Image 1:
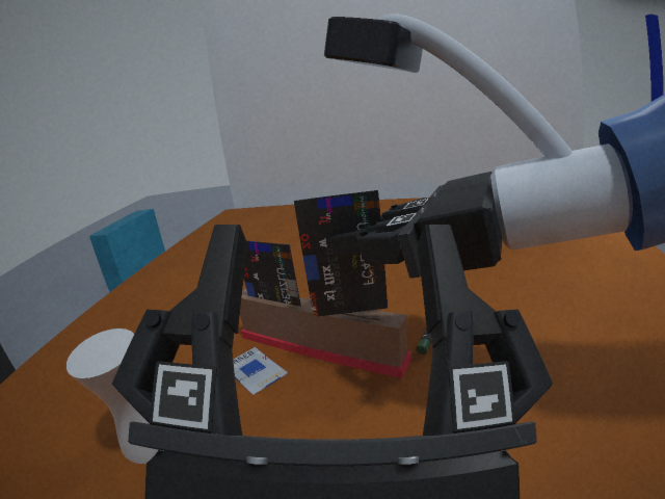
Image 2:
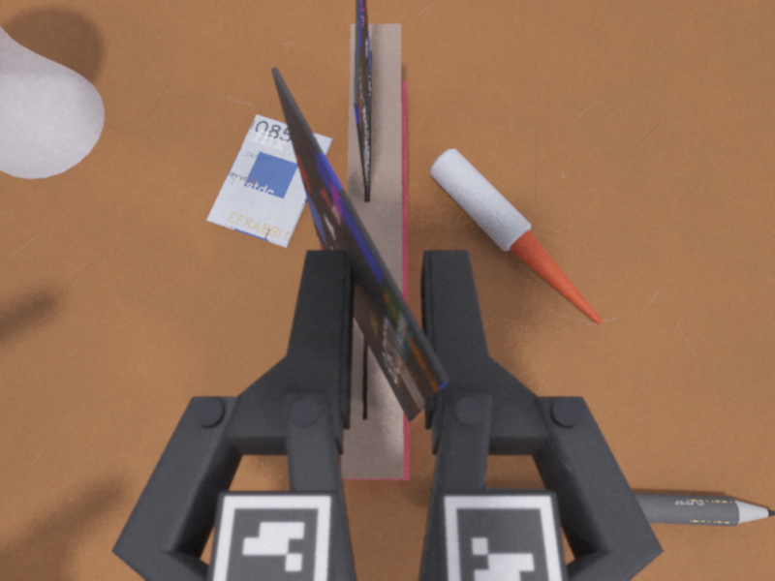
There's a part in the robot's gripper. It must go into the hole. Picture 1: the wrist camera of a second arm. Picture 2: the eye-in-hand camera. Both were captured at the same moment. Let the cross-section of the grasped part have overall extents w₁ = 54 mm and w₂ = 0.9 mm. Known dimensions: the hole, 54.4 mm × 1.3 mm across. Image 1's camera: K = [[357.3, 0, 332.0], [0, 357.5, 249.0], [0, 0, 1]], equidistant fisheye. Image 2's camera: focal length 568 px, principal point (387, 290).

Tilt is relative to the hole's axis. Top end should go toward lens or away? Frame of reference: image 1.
toward
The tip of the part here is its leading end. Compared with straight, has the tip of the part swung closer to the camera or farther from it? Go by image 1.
closer
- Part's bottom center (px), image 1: (350, 312)
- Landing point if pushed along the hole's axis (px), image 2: (366, 337)
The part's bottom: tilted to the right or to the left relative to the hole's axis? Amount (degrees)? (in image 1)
Right, 0.3 deg
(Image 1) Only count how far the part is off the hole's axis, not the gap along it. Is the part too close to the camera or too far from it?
Too close
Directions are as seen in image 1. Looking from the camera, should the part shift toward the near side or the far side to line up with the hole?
Far side
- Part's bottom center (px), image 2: (365, 336)
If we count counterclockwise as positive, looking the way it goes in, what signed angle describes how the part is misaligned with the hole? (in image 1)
27.8°
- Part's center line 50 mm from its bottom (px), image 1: (342, 248)
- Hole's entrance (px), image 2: (365, 323)
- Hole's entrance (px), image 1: (345, 313)
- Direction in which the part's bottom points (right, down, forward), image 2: [-0.02, 0.28, 0.96]
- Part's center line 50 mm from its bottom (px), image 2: (360, 285)
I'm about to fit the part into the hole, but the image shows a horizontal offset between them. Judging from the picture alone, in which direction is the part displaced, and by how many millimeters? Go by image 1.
Right, 3.8 mm.
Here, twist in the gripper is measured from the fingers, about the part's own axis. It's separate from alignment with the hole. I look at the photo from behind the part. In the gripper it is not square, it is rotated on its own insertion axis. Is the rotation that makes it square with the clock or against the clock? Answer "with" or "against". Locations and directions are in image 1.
with
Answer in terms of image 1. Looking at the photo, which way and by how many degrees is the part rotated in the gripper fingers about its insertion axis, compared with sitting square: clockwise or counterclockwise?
counterclockwise, 27.7°
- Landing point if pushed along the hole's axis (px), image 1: (350, 314)
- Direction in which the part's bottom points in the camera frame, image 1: [0.13, 0.93, 0.35]
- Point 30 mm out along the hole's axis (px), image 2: (359, 297)
